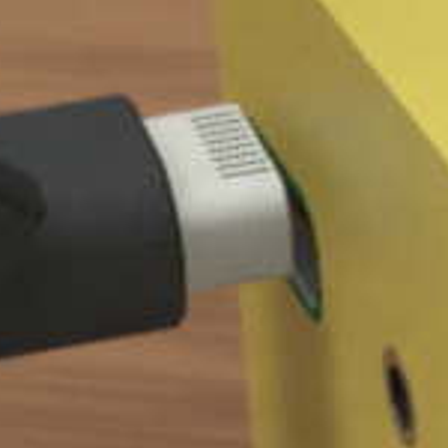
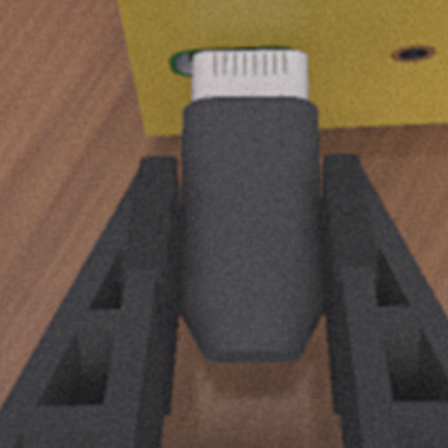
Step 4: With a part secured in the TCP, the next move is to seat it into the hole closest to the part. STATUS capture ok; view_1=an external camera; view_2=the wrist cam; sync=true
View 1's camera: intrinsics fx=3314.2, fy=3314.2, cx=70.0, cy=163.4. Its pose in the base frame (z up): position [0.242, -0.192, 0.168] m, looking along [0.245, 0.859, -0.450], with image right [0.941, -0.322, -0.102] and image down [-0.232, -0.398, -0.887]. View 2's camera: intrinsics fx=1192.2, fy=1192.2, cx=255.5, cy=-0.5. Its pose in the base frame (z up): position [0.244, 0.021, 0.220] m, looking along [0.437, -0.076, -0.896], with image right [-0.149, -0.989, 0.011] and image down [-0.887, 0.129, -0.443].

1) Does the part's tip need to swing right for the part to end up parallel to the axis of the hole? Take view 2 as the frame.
No

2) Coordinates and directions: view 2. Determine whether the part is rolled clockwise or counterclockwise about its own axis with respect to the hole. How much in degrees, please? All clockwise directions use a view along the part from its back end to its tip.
Counterclockwise, 1.2°

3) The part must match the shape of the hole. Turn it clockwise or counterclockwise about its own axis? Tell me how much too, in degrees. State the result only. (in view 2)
Clockwise, 1.2°

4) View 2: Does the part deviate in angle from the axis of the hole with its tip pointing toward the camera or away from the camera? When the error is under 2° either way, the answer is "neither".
neither

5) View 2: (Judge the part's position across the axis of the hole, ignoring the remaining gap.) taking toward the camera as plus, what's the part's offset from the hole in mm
+4.0 mm

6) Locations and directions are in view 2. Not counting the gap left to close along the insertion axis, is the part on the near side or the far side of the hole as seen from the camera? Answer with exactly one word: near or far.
near
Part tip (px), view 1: (264, 187)
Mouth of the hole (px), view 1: (281, 218)
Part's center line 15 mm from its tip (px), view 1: (62, 224)
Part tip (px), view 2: (250, 60)
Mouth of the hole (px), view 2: (233, 61)
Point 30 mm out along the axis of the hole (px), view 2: (242, 256)
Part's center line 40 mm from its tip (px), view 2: (252, 335)
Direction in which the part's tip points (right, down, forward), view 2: [-0.01, -0.90, 0.44]
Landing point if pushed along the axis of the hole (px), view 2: (249, 50)
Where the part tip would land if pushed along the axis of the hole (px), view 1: (287, 182)
